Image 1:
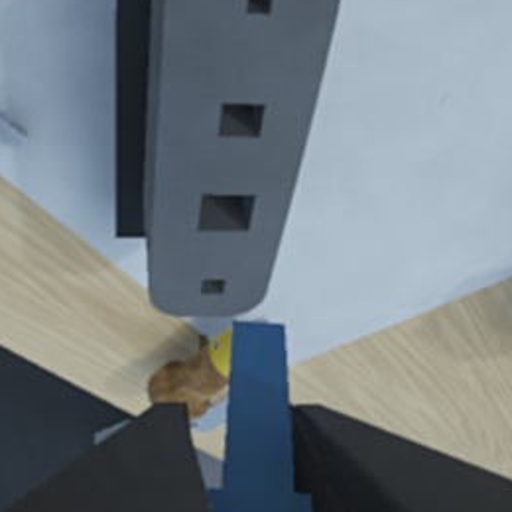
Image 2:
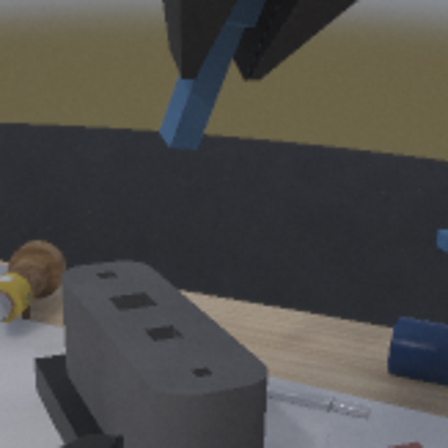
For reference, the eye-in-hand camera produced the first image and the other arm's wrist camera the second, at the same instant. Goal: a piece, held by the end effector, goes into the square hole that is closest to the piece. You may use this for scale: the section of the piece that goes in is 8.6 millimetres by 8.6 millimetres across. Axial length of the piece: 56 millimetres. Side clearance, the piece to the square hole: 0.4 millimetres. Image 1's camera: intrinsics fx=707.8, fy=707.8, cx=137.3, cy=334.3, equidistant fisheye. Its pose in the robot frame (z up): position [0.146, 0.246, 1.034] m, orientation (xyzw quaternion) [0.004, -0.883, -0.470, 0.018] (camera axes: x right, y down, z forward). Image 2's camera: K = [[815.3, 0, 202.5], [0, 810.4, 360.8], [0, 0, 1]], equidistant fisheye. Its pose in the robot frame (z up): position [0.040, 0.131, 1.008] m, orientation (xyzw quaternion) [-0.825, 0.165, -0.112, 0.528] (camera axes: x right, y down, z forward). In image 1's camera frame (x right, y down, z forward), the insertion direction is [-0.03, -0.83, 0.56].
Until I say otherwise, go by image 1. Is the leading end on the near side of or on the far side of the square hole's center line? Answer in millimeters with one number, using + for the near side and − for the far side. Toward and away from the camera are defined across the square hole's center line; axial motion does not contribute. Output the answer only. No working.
1.1
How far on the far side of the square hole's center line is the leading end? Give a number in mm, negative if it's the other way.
-1.1
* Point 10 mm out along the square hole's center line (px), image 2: x=163, y=301
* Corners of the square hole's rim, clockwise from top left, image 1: x=222, y=102, x=265, y=104, x=259, y=137, x=217, y=136
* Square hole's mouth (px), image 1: x=241, y=120
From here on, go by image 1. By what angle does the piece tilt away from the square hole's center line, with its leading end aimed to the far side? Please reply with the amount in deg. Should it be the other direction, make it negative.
24.5
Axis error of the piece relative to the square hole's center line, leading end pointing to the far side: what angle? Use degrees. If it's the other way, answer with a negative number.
24.5
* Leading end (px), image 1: x=256, y=344
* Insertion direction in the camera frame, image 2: [-0.01, 0.91, 0.42]
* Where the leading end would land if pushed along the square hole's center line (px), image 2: x=177, y=330
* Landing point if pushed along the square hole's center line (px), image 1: x=220, y=120
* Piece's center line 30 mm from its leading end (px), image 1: x=255, y=471
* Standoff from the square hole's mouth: 57.6 mm
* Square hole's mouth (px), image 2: x=163, y=333
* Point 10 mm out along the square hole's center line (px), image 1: x=247, y=150
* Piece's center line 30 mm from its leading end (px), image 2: x=213, y=45
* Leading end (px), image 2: x=178, y=140
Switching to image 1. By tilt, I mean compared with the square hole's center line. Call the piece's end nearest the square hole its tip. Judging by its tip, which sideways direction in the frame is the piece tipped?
Right
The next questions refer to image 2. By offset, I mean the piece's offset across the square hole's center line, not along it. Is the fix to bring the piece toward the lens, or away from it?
Toward the lens, 1.6 mm.
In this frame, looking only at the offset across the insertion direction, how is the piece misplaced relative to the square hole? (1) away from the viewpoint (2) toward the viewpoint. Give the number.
1
